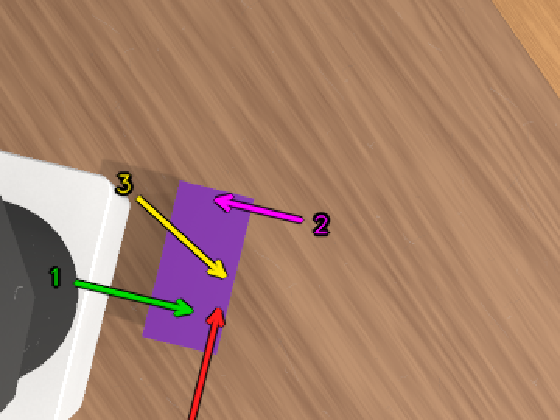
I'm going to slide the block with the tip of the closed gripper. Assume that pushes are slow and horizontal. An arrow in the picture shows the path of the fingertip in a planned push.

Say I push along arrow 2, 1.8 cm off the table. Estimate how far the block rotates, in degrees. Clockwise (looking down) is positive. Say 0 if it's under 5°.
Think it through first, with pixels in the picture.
The push goes from (300, 220) to (217, 200).
In the picture, it goes mostly left.
The center of mass is at (198, 267).
The push's line passes above the center of mass.
Pushing left, above the center of mass, turns it counterclockwise.
Answer: -31
